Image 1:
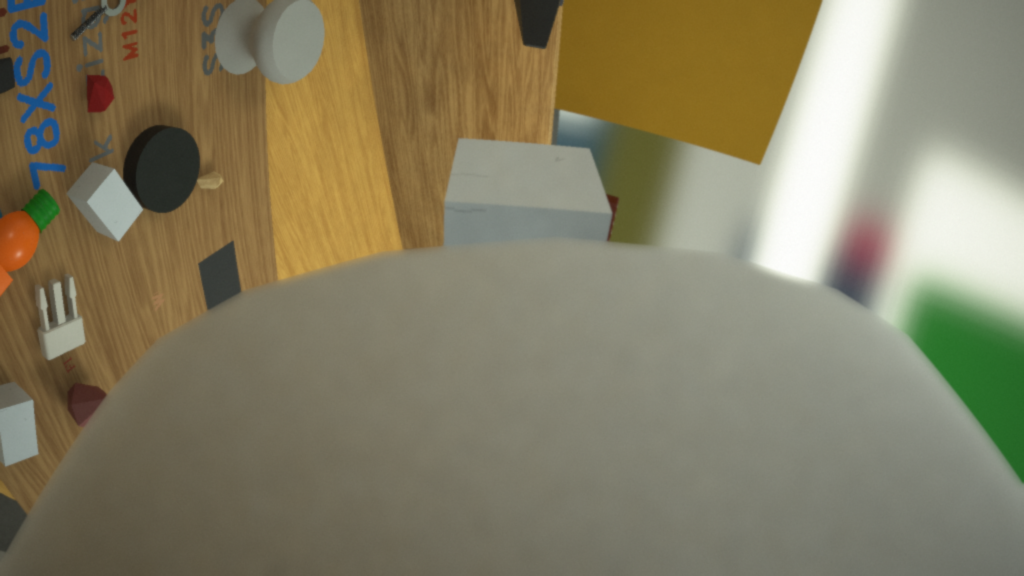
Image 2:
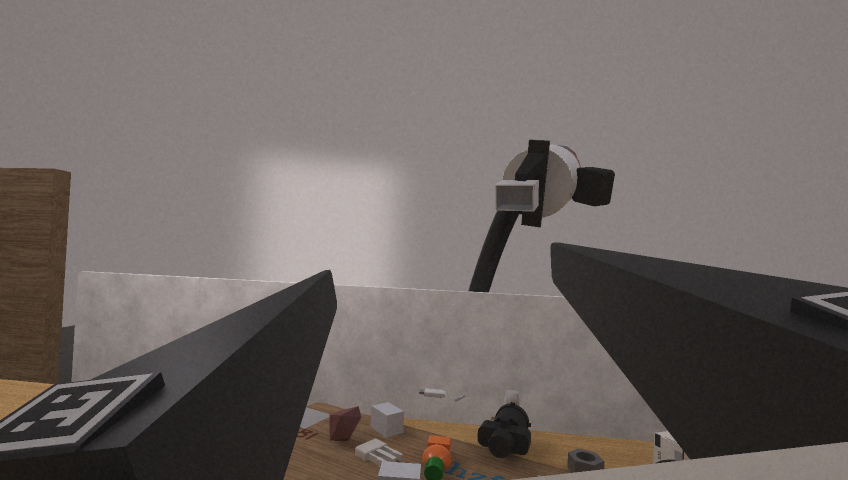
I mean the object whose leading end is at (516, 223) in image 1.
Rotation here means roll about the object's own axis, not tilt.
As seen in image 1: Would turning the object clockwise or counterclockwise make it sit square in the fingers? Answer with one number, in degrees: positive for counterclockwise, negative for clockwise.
5
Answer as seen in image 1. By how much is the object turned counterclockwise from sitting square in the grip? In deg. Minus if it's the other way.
-5
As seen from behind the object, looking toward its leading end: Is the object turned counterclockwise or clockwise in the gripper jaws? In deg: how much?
5° clockwise
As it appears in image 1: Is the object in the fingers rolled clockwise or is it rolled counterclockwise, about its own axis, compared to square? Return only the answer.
clockwise
